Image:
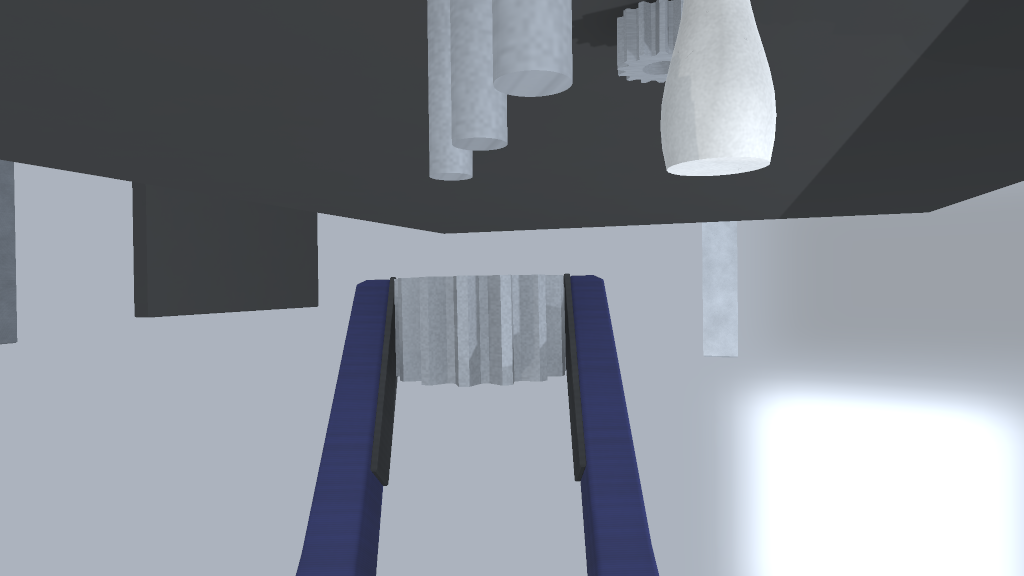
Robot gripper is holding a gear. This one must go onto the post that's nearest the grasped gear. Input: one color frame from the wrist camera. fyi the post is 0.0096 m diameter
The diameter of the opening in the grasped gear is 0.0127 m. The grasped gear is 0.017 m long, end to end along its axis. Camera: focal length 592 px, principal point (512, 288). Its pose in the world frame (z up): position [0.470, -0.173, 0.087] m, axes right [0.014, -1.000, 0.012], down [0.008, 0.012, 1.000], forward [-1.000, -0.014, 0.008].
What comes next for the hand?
It's lined up and straight, so slide it straight on.
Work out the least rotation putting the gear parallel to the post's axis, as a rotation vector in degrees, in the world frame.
[-1, -1, 0]
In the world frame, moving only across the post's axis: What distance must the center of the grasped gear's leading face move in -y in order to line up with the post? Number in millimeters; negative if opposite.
0
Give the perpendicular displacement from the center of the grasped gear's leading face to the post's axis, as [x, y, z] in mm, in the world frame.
[0.8, -0.2, 0.0]
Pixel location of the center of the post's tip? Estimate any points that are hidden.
(479, 144)
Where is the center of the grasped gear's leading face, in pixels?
(480, 277)
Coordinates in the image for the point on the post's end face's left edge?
(451, 144)
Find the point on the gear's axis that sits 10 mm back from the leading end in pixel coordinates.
(481, 334)
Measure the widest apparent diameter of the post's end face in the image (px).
55
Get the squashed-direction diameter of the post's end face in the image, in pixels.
13
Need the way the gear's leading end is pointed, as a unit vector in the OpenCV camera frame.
[-0.02, -1.00, 0.00]
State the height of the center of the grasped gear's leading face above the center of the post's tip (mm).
23
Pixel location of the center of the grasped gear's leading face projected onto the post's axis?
(481, 277)
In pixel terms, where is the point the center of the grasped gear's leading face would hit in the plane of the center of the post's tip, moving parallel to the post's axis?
(478, 145)
